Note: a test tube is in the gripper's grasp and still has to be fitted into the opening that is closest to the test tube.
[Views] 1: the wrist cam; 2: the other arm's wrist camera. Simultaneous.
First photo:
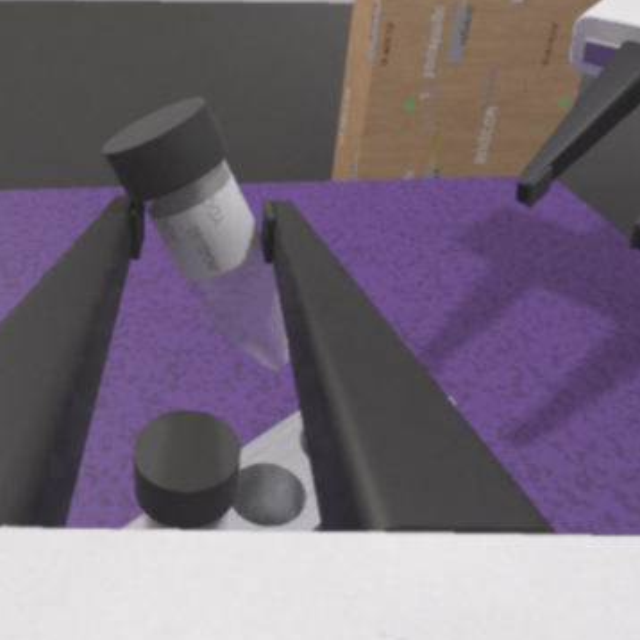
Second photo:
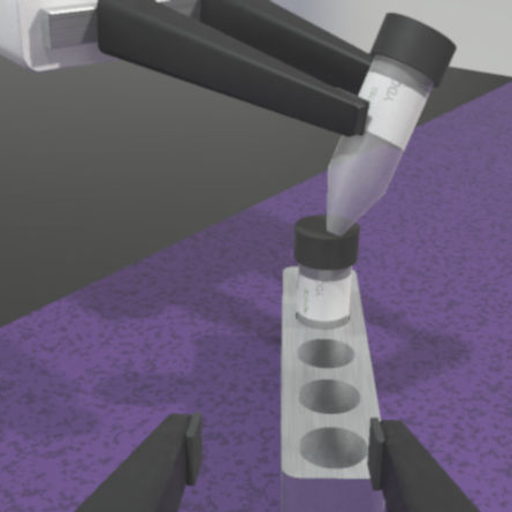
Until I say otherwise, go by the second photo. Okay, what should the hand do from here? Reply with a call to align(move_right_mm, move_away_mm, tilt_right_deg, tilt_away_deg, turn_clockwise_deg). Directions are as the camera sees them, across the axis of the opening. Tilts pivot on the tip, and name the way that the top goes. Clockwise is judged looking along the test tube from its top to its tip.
align(-0.5, -0.2, -21, -19, 0)
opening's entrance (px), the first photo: [266, 493]
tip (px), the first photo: [277, 363]
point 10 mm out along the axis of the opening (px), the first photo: [269, 471]
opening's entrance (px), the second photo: [325, 353]
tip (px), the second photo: [333, 233]
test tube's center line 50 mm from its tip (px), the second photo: [389, 104]
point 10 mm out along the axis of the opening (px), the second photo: [326, 332]
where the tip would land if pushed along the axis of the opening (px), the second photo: [326, 353]
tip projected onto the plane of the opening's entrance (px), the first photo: [265, 492]
